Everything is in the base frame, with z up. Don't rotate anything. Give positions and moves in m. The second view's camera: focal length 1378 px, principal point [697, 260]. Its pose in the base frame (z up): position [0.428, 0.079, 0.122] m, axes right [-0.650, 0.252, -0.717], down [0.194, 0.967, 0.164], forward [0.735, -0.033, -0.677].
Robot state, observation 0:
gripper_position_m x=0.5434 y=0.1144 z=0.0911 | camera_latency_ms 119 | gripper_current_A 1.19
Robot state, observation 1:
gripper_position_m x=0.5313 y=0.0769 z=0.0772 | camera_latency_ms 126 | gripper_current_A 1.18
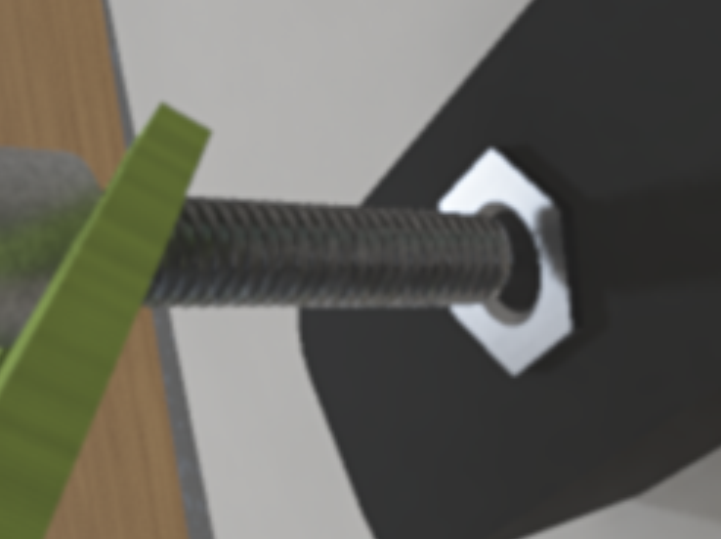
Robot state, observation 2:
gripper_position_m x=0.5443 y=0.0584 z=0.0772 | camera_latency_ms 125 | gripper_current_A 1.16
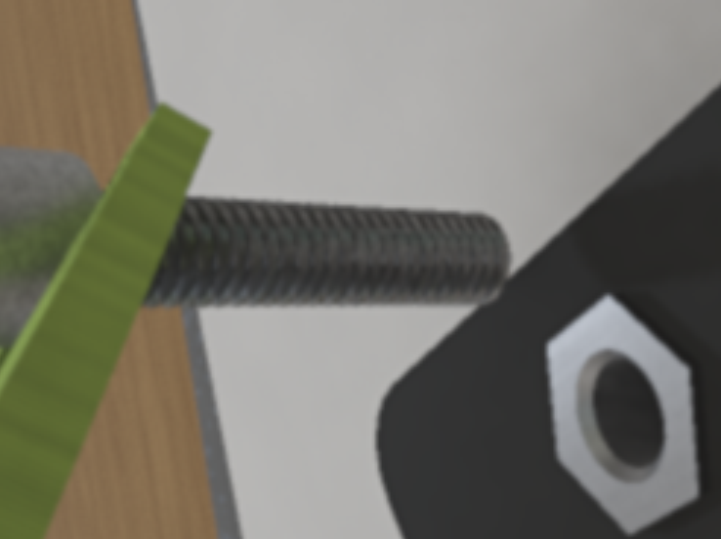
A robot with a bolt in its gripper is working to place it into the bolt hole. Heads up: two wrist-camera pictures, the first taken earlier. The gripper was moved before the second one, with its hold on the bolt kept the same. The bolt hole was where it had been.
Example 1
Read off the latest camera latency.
125 ms

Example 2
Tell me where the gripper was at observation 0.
x=0.5434 y=0.1144 z=0.0911

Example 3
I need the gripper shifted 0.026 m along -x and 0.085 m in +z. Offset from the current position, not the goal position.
x=-0.0260 y=0.0000 z=0.0850
